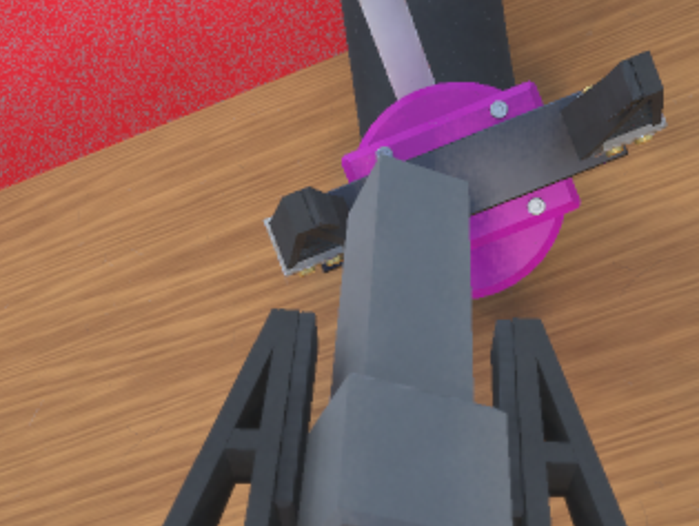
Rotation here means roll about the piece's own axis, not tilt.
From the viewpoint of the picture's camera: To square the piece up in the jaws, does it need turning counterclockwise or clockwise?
counterclockwise
